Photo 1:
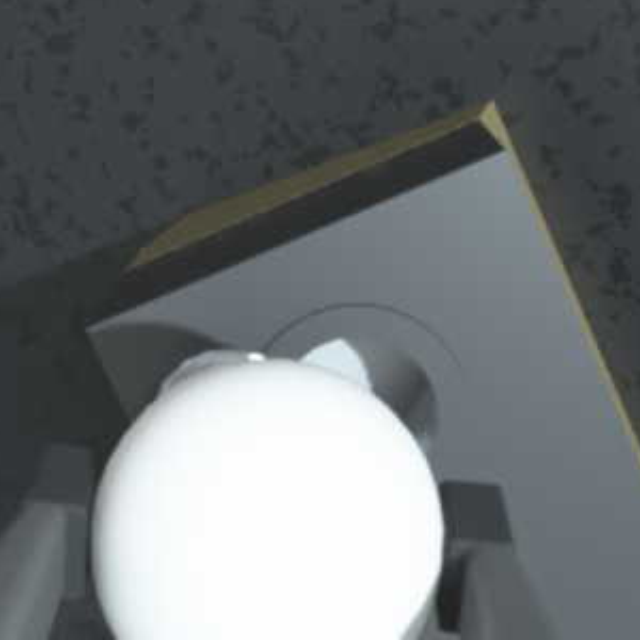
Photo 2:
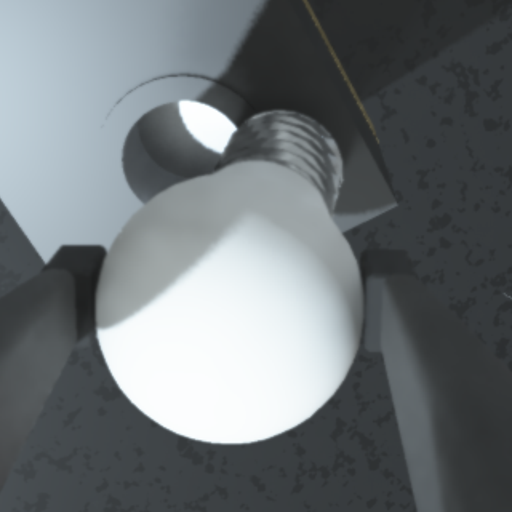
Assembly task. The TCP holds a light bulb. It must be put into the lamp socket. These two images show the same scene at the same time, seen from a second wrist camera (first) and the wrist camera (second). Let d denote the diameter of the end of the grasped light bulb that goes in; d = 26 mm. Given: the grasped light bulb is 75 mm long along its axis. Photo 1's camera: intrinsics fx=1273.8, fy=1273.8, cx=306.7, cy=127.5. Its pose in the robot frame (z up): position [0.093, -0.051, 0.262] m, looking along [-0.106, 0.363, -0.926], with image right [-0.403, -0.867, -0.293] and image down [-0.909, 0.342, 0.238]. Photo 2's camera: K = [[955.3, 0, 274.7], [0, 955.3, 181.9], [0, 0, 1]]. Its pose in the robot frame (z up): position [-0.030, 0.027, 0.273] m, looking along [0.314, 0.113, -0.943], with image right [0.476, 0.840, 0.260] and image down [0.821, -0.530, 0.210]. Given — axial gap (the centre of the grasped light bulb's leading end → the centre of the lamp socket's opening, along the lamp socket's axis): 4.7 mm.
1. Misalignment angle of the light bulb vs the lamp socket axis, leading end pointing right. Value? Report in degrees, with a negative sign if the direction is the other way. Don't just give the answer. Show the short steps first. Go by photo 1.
Leading end at (227, 422)
50 mm back along its center line: (263, 524)
If it were straight, that would be at (192, 562)
The difference has a component of 66.7 px right
At about 7.85 px/mm, that's 66.7 / 7.85 = 8.5 mm
Its rear end leans asin(8.5 / 50) = 10° that way, so its leading end points left
Answer: -10

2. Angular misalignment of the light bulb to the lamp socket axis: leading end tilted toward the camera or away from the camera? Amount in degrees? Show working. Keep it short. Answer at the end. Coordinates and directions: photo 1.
Leading end at (227, 422)
50 mm back along its center line: (263, 524)
If it were straight, that would be at (192, 562)
The difference has a component of 41.8 px toward the camera
At about 7.46 px/mm, that's 41.8 / 7.46 = 5.6 mm
Its rear end leans asin(5.6 / 50) = 6° that way, so its leading end points away from the camera
Answer: away, 6°
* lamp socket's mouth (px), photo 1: (357, 415)
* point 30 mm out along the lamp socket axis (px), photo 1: (360, 488)
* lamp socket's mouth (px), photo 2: (184, 161)
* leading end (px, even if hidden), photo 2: (284, 162)
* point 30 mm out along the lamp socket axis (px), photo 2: (170, 215)
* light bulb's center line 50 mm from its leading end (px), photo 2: (235, 292)
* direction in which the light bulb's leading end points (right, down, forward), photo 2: [0.17, -0.45, 0.88]
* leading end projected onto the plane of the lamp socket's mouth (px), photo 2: (284, 155)
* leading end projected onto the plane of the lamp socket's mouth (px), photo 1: (229, 412)
